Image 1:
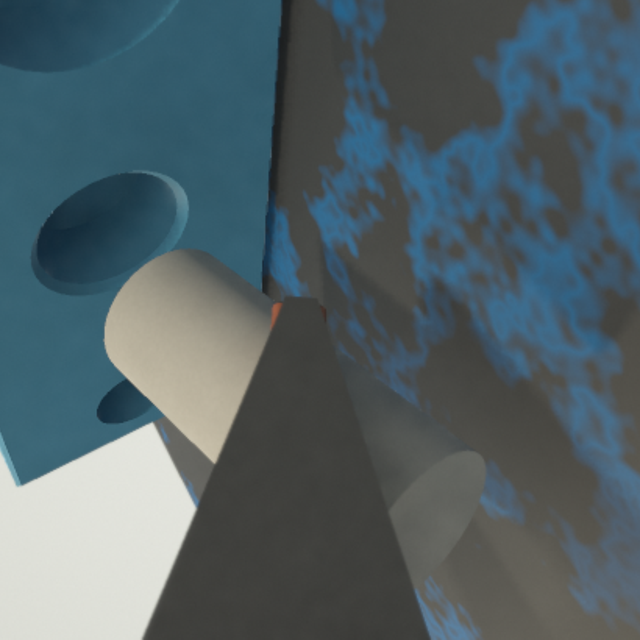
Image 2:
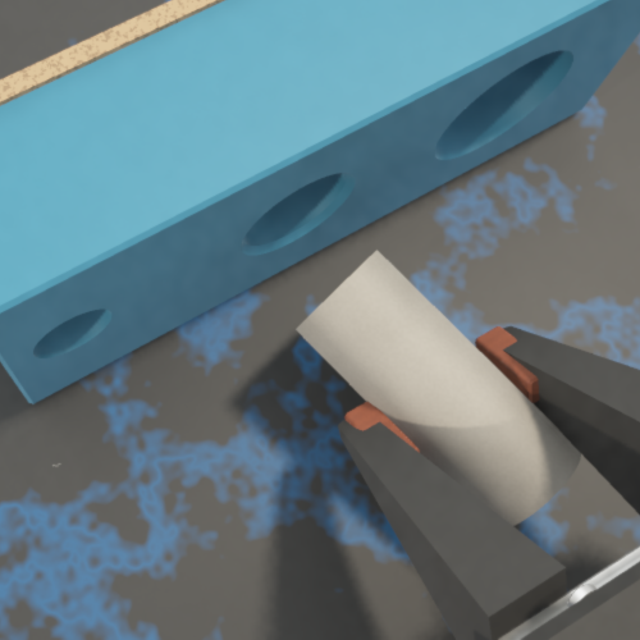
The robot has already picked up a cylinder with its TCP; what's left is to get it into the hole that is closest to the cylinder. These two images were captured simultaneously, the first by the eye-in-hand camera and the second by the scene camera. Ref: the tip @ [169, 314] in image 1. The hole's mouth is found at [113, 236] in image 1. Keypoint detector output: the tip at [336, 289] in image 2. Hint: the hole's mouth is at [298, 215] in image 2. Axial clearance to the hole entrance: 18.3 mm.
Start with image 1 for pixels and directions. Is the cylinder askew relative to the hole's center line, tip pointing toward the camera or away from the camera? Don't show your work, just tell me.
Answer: away
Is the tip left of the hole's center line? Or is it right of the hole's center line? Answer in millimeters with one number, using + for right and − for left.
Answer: 0.9
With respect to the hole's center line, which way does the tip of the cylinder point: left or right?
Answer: left
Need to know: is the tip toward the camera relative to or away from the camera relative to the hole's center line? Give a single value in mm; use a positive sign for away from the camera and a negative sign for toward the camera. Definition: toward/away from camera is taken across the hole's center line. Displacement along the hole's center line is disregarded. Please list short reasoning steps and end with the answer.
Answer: Image 1: tip at [169, 314], hole at [113, 236]
Image 2: tip at [336, 289], hole at [298, 215]
Let g be the gap along the axis, d the offset away from image 1's camera, and s the offset to the right in image 1
s ≈ 0.9 mm
In image 1 it looks 15.6 mm out along the axis: 0.79 g + 0.62 d = 15.6
In image 2 it looks -2.1 mm across the axis (right is positive): -1.0 d - 0.06 s = -2.1
Solving: g = 18.1 mm, d = 2.0 mm
Answer: 2.0
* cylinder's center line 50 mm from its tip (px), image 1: [380, 494]
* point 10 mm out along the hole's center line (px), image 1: [138, 276]
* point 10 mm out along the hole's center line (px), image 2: [323, 252]
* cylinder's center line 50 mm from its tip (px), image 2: [507, 461]
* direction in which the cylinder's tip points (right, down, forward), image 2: [-0.69, -0.71, 0.11]
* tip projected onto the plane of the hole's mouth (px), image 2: [290, 222]
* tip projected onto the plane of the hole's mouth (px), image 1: [121, 239]
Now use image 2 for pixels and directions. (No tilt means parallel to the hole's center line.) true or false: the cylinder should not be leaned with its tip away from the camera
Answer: false
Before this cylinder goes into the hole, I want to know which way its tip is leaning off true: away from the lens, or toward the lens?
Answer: Toward the lens
